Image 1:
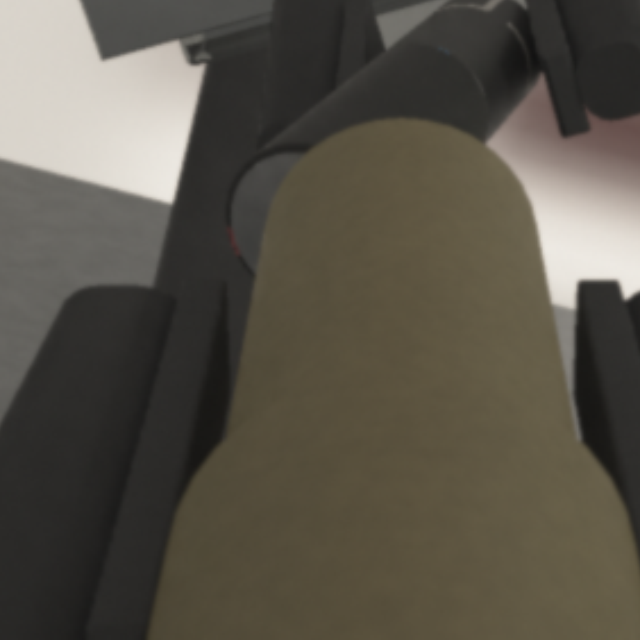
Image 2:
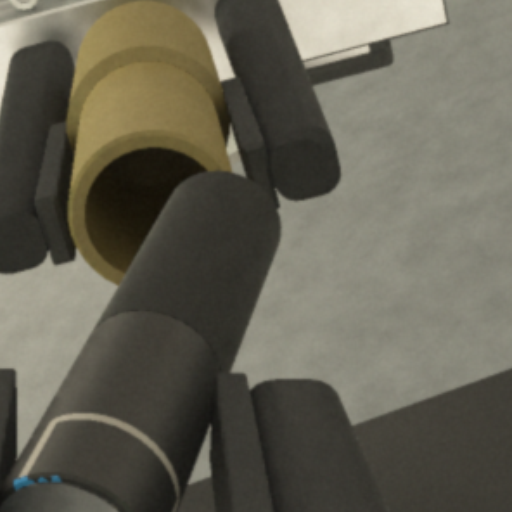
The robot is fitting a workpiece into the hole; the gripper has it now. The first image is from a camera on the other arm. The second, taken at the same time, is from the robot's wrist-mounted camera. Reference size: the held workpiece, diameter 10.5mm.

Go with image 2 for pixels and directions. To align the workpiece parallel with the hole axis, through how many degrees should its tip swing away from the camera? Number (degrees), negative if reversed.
6

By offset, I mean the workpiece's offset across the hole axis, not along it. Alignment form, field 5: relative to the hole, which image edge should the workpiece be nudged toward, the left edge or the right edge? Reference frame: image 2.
Left edge

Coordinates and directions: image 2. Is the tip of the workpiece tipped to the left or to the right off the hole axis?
Right

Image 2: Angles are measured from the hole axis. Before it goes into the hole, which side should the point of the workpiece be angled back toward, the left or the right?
It should be angled back toward the left.

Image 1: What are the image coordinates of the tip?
(302, 226)

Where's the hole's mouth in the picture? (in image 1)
(401, 244)

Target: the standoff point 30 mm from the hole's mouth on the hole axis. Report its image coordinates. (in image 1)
(401, 74)

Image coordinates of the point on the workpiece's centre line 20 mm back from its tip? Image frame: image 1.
(401, 130)

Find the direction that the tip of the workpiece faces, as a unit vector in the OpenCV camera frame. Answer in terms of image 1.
[-0.30, 0.23, -0.93]

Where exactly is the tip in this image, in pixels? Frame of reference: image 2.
(223, 222)

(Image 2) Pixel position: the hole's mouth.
(154, 214)

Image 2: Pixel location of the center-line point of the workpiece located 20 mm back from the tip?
(167, 339)

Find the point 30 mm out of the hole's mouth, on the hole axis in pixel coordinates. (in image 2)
(163, 352)

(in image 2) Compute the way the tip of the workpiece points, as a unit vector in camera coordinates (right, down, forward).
[0.29, -0.41, 0.86]

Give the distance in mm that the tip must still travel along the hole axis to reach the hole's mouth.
4 mm

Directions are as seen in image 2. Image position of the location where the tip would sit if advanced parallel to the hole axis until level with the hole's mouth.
(220, 206)

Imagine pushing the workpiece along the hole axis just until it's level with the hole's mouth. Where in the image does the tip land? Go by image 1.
(298, 258)

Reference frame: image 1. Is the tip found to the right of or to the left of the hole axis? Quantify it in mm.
6 mm left

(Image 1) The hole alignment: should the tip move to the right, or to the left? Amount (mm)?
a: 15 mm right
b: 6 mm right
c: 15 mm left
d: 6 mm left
b
